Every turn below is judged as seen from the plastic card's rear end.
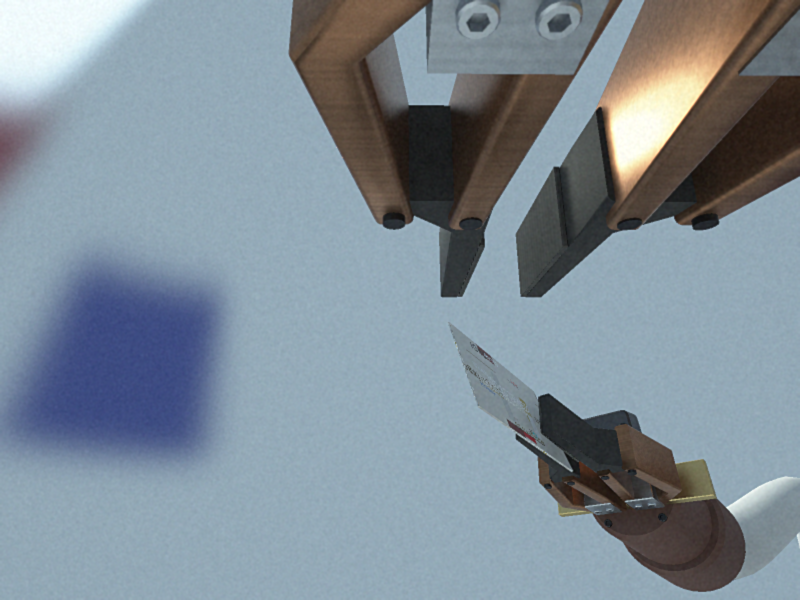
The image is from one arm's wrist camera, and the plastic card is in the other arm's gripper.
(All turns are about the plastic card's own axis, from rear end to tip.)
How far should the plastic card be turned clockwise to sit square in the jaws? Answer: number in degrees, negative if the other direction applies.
-19

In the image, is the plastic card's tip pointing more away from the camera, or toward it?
toward
